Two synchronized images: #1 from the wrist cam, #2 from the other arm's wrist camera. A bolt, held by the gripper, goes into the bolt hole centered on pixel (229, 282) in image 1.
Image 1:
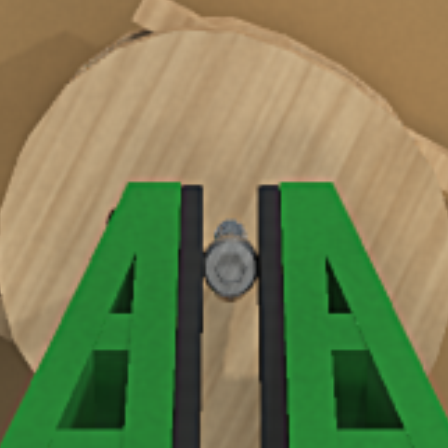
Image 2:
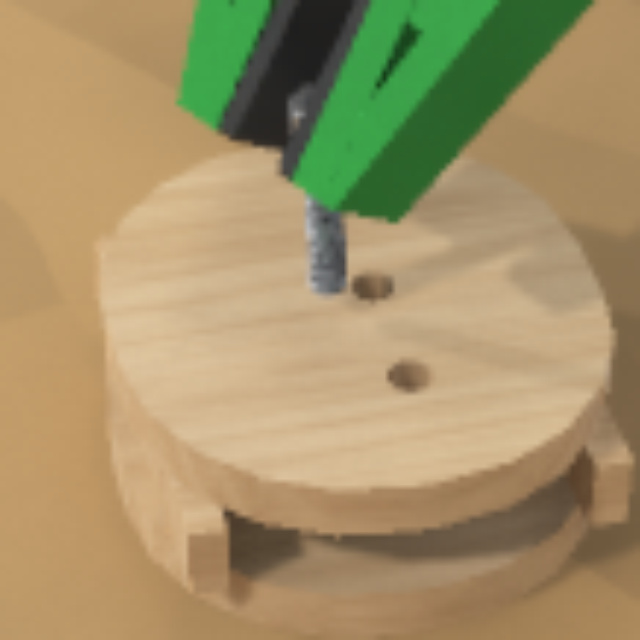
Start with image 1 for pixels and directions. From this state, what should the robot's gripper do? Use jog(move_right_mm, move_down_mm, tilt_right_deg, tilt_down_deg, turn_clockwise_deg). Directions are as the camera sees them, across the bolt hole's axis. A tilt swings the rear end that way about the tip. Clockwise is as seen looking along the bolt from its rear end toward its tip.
jog(-0.1, 4.7, 0, 4, 0)
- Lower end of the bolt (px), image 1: [230, 235]
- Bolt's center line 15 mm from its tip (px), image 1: [230, 262]
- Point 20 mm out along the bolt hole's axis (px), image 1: [228, 341]
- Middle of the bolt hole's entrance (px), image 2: [372, 286]
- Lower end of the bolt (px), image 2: [328, 285]
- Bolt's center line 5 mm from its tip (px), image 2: [326, 236]
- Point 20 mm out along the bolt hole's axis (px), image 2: [380, 76]
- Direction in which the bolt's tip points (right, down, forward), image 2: [0.05, 0.69, 0.72]
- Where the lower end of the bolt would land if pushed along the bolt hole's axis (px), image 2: [327, 310]
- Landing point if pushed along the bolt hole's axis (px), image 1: [230, 230]
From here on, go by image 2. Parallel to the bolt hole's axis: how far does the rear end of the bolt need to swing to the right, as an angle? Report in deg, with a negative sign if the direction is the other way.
3
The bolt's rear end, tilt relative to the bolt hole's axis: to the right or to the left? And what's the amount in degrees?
Left, 3°
